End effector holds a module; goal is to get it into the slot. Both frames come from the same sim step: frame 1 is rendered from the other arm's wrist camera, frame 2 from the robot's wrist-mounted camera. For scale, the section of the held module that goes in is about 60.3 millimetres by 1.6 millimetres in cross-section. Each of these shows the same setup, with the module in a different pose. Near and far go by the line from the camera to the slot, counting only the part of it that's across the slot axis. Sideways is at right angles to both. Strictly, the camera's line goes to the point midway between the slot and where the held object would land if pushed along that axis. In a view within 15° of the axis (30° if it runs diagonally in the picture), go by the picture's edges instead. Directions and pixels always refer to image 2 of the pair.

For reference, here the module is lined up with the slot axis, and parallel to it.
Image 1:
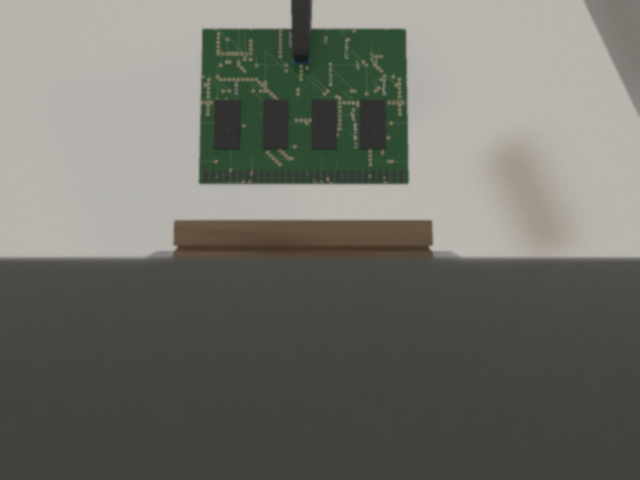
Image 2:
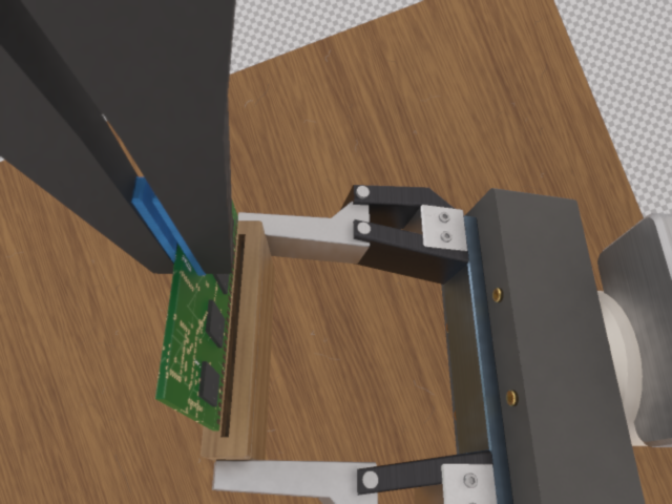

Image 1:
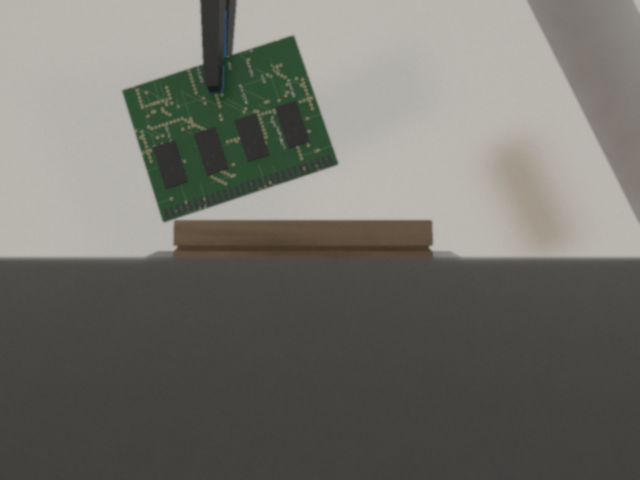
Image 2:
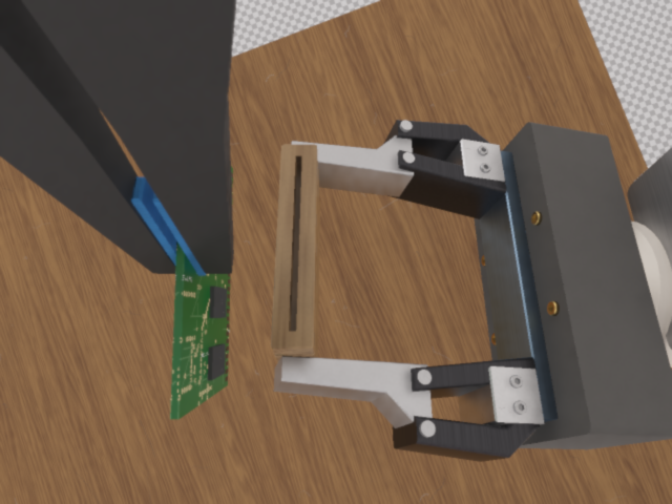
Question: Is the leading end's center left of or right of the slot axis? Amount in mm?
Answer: 22.2 mm left

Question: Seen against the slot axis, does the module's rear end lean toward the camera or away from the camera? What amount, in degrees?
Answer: 18° toward

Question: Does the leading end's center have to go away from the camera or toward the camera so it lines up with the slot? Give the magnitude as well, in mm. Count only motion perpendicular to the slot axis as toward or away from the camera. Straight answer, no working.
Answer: 11.4 mm away

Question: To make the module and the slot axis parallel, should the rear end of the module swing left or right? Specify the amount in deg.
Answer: 5° right

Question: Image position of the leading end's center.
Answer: (227, 274)

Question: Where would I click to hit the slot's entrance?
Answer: (295, 236)

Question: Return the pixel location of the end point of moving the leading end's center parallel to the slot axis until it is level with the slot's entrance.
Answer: (235, 289)

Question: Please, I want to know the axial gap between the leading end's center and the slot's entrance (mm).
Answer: 11.6
